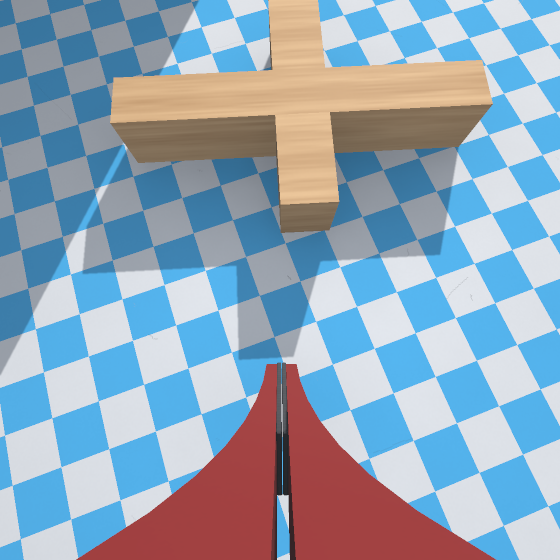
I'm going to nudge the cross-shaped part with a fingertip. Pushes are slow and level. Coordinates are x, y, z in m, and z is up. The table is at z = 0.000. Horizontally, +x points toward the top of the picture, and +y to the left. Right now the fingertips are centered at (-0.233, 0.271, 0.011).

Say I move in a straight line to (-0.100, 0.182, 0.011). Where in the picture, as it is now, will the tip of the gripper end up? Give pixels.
(506, 34)

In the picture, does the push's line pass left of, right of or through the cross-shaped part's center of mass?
Right of it

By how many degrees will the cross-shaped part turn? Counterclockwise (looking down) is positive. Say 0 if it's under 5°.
19

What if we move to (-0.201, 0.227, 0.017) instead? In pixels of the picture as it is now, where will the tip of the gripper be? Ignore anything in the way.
(425, 278)

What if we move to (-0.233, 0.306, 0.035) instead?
(134, 393)

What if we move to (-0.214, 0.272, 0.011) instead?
(279, 324)

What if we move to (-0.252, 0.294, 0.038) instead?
(173, 486)
